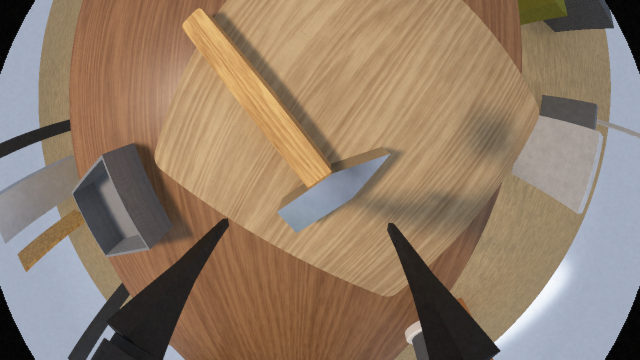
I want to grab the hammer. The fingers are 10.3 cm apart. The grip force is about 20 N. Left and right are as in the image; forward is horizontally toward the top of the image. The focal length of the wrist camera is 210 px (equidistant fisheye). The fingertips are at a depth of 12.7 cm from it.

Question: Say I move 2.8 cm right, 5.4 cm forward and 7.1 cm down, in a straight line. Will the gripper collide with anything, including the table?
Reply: Yes

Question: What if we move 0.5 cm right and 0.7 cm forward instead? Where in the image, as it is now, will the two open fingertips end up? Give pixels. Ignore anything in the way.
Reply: (232, 212) and (396, 216)

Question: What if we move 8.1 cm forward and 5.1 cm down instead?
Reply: (243, 94) and (378, 93)

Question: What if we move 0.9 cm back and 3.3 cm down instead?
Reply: (246, 209) and (375, 212)

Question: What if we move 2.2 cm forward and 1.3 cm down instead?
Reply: (230, 184) and (387, 187)
